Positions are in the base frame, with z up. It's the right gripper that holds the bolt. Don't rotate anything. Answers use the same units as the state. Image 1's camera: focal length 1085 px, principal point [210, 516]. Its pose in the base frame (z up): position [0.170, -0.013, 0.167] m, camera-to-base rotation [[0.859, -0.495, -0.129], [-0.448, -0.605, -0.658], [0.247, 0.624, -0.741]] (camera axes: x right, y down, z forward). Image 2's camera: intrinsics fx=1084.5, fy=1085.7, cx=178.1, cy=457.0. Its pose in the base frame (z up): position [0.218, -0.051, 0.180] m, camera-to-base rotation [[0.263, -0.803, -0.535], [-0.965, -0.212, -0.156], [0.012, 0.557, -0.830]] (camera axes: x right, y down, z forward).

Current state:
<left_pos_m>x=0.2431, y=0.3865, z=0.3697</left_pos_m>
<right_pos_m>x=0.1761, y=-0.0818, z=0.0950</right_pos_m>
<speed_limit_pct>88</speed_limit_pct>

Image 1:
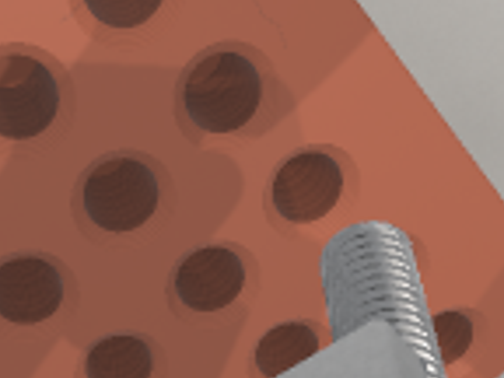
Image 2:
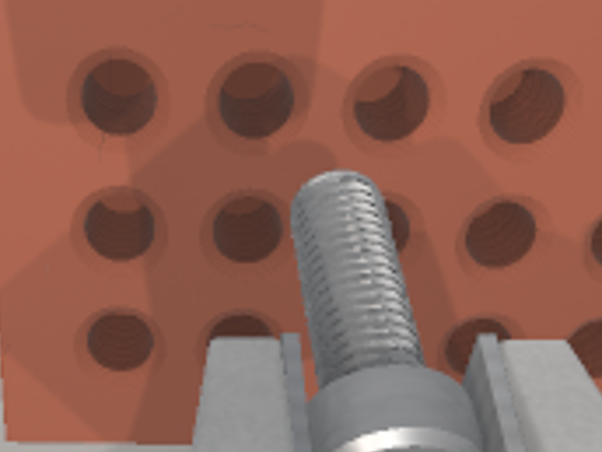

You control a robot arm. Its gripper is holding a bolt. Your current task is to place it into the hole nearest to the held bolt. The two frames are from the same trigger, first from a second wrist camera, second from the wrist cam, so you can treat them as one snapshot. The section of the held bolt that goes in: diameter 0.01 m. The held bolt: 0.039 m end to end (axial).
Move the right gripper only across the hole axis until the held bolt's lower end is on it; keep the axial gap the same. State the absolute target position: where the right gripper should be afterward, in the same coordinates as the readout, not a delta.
x=0.1739, y=-0.0769, z=0.0950
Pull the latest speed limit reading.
88%
